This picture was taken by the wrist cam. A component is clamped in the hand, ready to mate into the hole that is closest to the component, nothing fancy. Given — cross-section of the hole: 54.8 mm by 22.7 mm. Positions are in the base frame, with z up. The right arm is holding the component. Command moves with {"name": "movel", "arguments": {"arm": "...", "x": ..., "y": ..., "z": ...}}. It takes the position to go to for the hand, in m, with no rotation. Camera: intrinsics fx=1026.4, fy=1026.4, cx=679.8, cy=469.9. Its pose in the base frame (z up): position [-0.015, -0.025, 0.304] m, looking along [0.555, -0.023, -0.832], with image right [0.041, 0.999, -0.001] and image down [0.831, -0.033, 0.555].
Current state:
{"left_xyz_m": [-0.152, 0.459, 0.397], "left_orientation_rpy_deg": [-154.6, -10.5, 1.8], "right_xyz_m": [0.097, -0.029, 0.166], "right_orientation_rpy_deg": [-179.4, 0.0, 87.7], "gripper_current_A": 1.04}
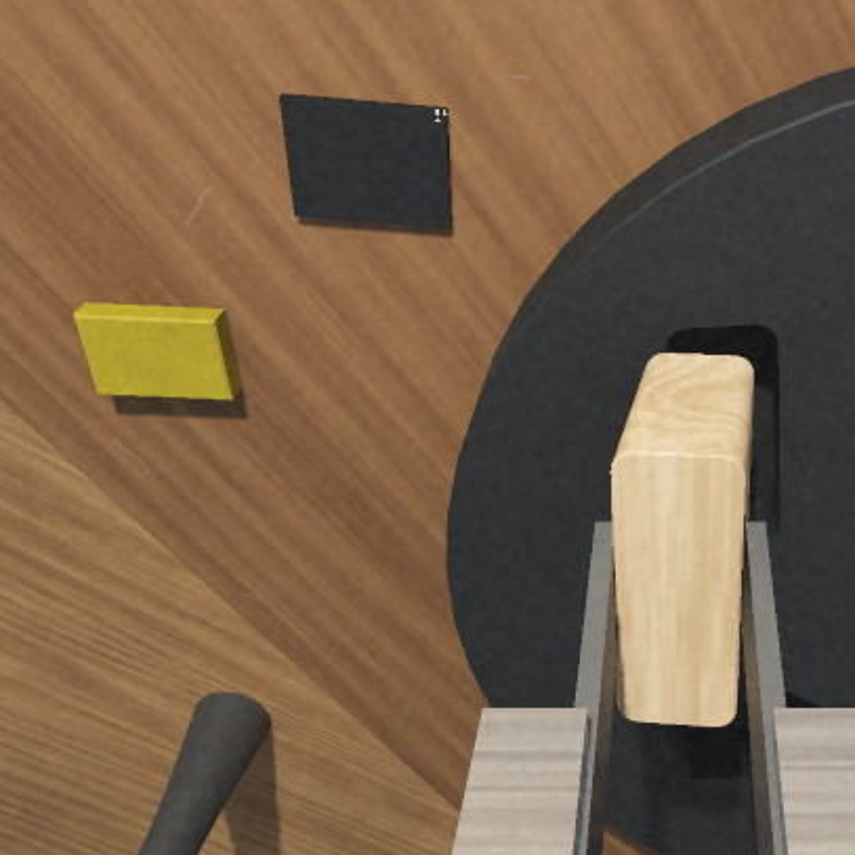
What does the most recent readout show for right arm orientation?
[-179.4, 0.0, 87.7]
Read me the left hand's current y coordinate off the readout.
0.459 m
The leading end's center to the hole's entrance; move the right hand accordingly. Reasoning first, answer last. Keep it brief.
Now at [0.097, -0.029, 0.166]
Move by [0.000, 0.006, -0.012]
x: 0.097 + 0.000 = 0.097
y: -0.029 + 0.006 = -0.023
z: 0.166 - 0.012 = 0.154
So: {"name": "movel", "arguments": {"arm": "right", "x": 0.097, "y": -0.023, "z": 0.154}}
